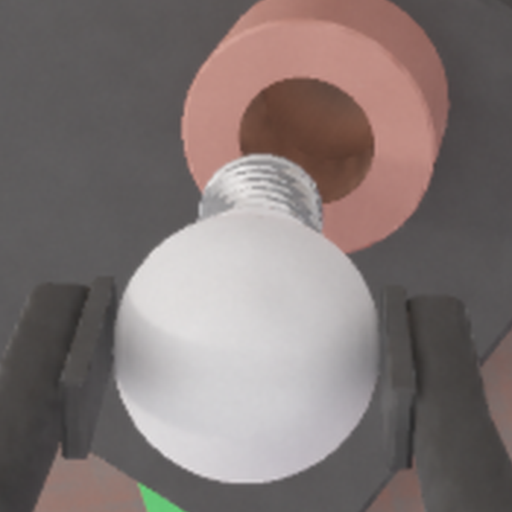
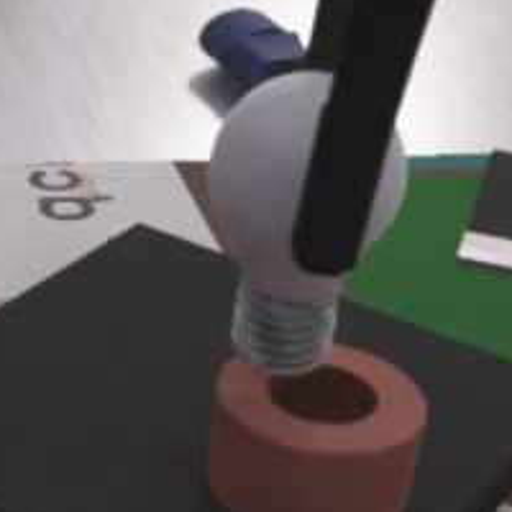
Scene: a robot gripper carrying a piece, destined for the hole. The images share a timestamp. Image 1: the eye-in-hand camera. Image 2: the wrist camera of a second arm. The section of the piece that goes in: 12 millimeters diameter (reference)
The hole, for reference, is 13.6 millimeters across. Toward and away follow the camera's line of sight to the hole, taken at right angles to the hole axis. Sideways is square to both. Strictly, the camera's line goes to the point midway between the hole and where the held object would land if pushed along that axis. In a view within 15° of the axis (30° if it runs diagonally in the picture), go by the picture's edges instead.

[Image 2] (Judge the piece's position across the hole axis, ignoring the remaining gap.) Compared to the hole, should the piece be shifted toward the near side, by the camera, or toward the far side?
Toward the near side, 3 mm.
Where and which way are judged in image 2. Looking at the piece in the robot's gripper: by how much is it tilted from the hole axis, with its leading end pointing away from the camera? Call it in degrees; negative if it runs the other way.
10
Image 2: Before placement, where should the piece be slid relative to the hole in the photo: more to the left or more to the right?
It should be slid more to the right.
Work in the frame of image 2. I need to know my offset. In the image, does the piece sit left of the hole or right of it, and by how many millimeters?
Left of it, 6 mm
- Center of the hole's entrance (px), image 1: (306, 142)
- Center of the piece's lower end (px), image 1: (262, 206)
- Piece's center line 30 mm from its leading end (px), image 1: (244, 376)
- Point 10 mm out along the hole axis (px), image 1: (285, 182)
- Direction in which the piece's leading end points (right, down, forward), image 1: [0.02, -0.36, 0.93]
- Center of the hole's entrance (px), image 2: (321, 393)
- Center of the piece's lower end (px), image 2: (280, 345)
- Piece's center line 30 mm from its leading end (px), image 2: (311, 137)
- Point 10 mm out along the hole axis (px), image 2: (335, 321)
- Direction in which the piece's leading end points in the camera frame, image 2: [0.01, 0.73, 0.68]
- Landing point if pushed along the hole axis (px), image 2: (275, 373)
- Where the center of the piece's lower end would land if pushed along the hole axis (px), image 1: (271, 190)
